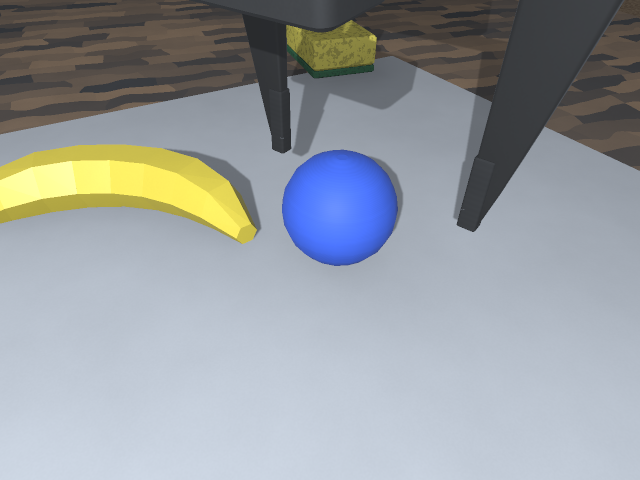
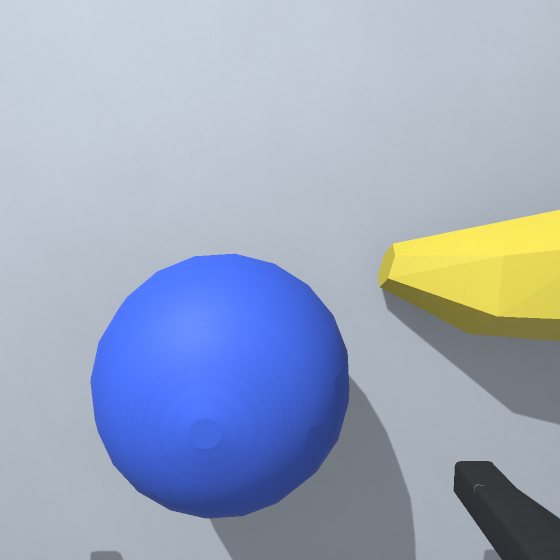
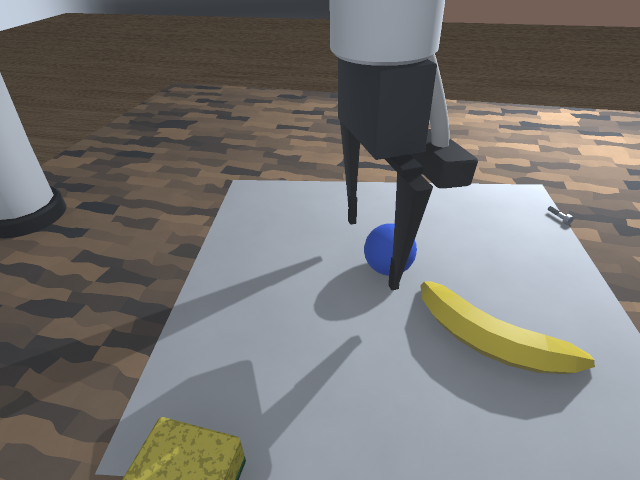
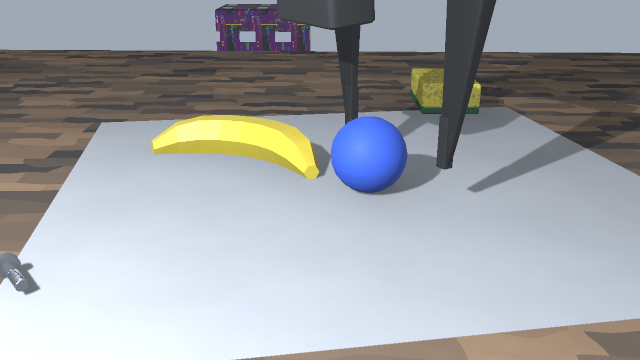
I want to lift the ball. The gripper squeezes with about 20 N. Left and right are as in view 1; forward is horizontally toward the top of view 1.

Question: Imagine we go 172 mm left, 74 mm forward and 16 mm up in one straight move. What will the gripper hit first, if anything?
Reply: The ball
